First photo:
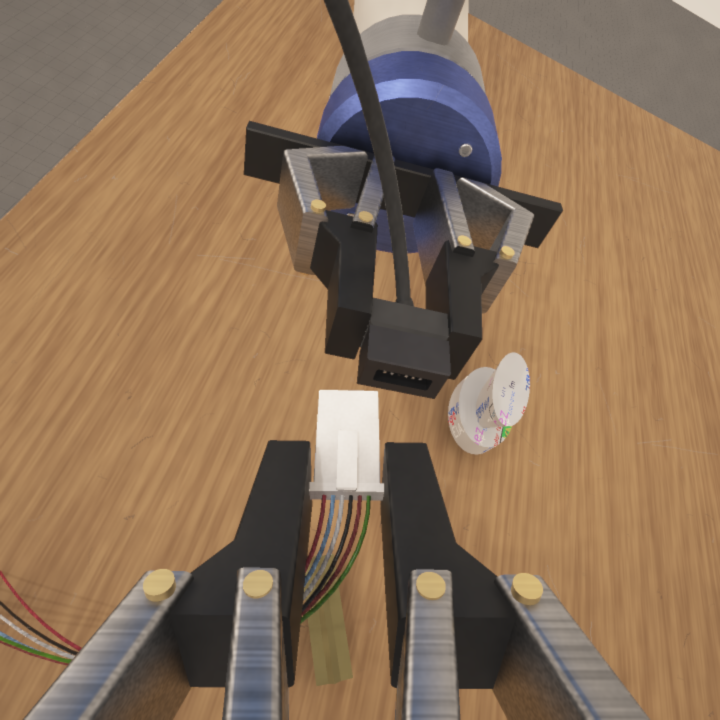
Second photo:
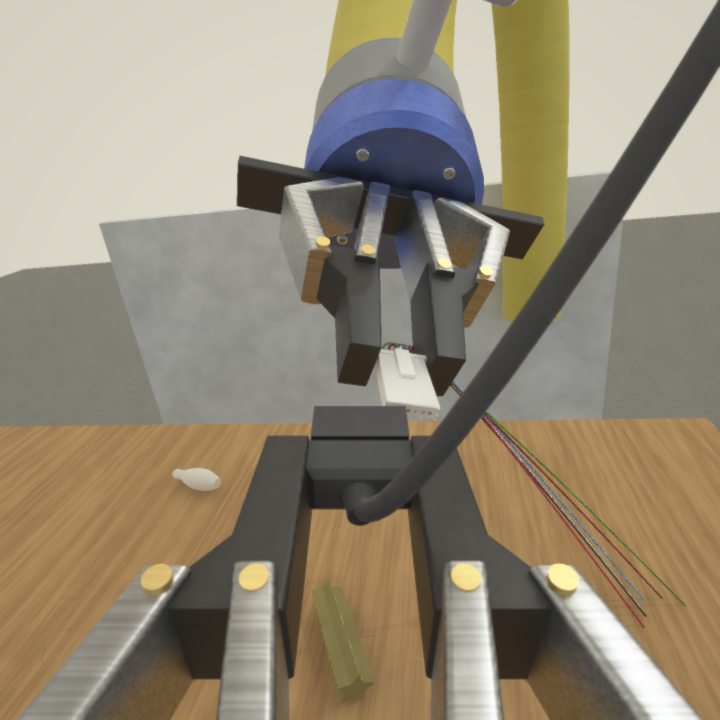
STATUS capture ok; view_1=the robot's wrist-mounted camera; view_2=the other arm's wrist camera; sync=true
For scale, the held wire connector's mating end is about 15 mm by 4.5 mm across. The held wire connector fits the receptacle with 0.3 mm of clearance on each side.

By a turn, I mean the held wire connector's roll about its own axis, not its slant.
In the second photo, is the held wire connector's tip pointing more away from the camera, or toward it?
toward

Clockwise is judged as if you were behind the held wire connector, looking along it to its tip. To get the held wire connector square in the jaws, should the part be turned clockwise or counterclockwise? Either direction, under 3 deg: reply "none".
none
